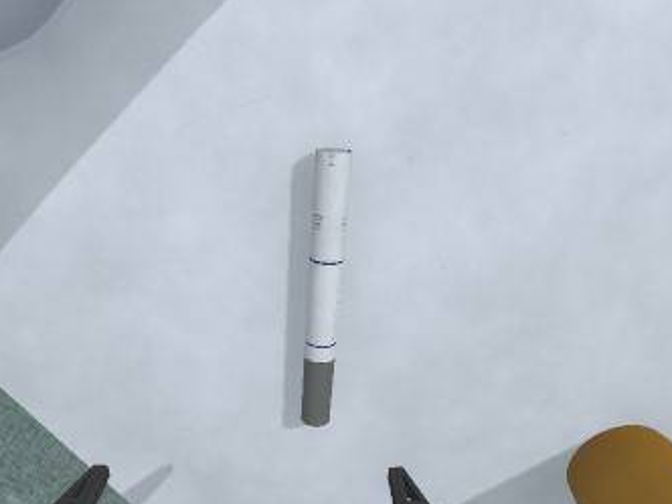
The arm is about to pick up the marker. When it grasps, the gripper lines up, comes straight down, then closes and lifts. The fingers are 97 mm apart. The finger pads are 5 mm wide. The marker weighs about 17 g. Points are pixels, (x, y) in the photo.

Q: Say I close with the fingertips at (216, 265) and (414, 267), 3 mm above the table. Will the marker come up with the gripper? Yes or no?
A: Yes
